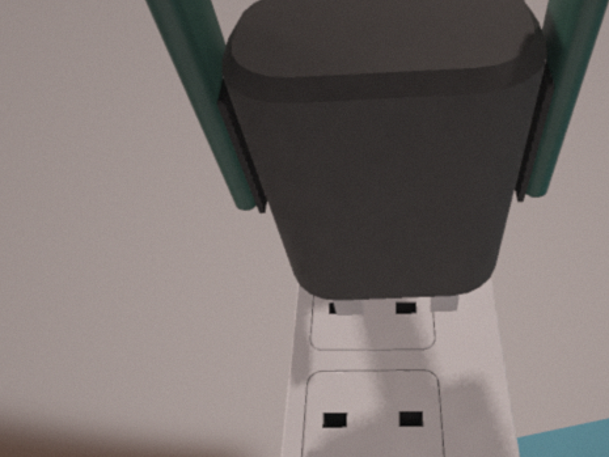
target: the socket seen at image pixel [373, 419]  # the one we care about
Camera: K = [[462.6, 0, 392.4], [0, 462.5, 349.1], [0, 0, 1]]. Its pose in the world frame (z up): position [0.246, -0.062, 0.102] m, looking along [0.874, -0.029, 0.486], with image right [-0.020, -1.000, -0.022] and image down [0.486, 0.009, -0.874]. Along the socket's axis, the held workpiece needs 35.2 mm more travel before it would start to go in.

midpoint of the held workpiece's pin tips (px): x=396, y=307
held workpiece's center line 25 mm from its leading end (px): x=392, y=233
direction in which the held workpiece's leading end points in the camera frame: [0.04, 0.49, 0.87]
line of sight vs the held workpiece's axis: 34 deg
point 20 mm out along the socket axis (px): x=371, y=391
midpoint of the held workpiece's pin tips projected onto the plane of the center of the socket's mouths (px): x=393, y=372
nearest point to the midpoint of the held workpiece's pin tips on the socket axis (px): x=370, y=363

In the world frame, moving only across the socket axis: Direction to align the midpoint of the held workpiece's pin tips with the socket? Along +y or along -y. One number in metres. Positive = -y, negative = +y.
-0.0063

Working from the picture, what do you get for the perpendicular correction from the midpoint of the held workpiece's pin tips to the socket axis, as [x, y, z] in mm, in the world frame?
[0.0, 6.3, -15.0]

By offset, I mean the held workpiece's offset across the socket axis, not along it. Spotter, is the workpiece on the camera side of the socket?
No

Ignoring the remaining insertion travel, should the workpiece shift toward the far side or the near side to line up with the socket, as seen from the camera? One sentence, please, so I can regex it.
It should shift toward the near side.

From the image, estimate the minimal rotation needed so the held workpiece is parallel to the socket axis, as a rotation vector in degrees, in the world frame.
[0, 0, 3]

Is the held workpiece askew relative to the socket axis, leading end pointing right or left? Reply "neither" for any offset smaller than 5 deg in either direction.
neither

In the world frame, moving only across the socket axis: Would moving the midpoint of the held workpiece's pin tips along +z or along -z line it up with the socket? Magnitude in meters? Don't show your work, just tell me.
0.0150 m -z
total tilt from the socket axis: 3 deg
